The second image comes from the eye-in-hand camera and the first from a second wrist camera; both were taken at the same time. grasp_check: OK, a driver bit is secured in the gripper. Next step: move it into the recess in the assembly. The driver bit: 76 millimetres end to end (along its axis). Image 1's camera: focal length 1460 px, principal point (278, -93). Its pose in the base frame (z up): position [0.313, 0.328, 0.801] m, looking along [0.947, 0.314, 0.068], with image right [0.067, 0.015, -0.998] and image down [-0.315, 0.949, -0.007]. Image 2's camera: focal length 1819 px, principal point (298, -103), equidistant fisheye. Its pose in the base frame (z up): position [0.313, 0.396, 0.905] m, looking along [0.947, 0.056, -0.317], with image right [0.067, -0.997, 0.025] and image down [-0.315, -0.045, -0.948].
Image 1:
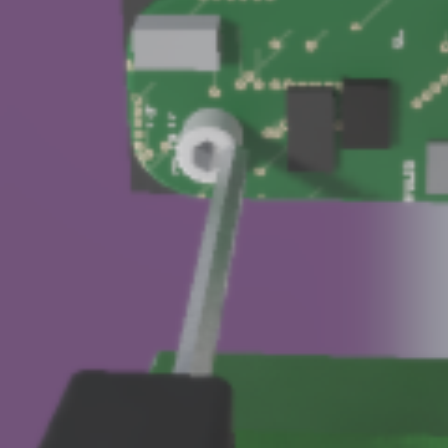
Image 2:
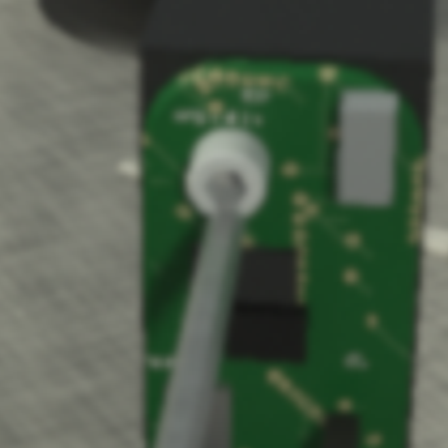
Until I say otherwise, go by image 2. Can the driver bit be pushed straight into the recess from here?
Not yet. Shift the driver bit 0.9 mm left and 3.3 mm to the near side. Then push it straight in.
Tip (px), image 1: (235, 156)
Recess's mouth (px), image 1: (207, 156)
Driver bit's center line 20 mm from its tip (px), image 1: (218, 244)
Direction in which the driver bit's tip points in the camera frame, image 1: [0.07, -0.31, 0.95]
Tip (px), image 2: (227, 219)
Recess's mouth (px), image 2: (225, 187)
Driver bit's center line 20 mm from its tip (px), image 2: (204, 325)
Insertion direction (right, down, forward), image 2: [0.07, -0.31, 0.95]
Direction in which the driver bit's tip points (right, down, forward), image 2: [0.07, -0.31, 0.95]
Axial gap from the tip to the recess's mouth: 0.1 mm
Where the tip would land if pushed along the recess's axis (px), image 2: (227, 218)
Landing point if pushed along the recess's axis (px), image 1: (235, 155)
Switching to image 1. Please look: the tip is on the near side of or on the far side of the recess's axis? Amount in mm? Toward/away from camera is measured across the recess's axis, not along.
1.0 mm to the near side
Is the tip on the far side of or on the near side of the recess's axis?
Near side
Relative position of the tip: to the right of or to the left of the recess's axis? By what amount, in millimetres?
3.3 mm right
